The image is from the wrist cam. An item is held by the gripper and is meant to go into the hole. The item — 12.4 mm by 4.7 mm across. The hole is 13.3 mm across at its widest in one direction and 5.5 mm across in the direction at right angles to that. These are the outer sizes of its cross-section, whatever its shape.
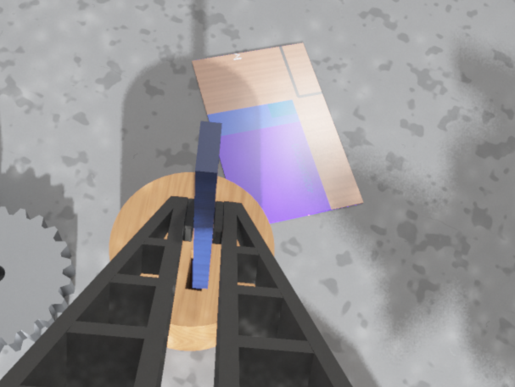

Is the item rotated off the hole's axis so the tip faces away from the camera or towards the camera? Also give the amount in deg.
towards, 1°
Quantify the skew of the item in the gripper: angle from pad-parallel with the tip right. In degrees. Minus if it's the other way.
1
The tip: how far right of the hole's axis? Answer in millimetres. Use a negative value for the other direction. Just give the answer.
1.8
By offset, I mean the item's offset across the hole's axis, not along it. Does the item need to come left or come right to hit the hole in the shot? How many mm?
Left, 1.8 mm
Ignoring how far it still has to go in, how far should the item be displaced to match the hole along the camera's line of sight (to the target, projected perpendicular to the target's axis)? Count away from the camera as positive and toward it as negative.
+3.6 mm
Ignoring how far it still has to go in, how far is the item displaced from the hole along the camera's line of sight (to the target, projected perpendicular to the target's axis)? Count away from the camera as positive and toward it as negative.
-3.6 mm
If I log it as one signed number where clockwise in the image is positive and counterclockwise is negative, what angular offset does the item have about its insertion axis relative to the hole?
-3°
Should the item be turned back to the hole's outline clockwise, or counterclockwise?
clockwise
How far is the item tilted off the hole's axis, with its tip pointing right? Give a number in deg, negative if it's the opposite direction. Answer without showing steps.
1
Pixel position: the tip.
(202, 269)
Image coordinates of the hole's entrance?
(196, 270)
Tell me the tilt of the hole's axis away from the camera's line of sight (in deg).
19°
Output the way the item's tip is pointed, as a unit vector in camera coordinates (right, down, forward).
[-0.08, 0.45, 0.89]
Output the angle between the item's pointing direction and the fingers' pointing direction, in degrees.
52°
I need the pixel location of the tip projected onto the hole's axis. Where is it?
(197, 258)
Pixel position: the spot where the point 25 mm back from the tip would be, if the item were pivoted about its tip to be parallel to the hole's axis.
(204, 240)
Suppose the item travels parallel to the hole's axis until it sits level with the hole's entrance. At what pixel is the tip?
(200, 281)
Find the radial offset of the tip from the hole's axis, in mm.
4.0 mm
